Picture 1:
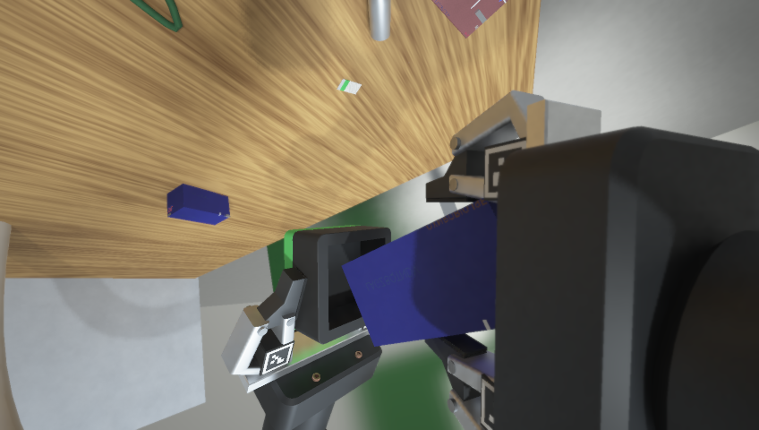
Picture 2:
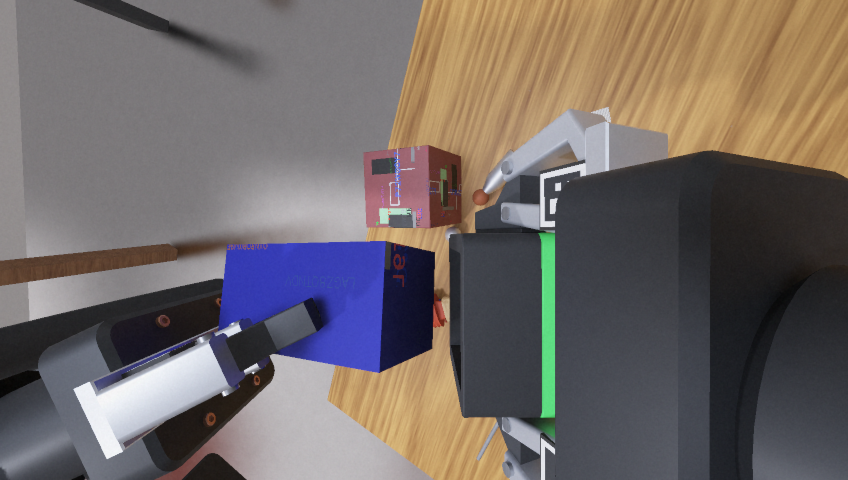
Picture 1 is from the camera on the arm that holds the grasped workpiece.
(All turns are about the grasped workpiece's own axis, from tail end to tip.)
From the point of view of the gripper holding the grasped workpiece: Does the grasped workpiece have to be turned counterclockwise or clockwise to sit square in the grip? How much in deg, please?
clockwise, 8°
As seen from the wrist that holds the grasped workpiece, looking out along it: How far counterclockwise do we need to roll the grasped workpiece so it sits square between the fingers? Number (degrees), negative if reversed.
-8
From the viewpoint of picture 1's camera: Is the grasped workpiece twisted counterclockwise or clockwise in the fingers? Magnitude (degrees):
counterclockwise, 8°
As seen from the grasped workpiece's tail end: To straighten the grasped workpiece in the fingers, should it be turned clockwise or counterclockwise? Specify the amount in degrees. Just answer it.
clockwise, 8°
